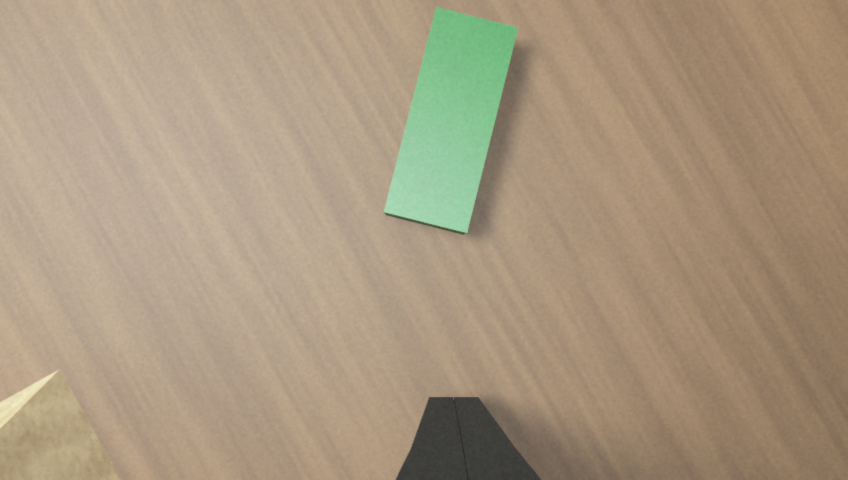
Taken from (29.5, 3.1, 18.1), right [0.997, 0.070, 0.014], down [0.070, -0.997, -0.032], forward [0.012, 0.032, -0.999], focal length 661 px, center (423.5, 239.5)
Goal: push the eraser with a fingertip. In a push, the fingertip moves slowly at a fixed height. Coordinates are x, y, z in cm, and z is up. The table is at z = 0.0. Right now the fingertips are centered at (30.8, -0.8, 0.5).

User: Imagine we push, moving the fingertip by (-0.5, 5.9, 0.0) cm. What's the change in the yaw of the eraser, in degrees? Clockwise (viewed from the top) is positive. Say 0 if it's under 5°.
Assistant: 0
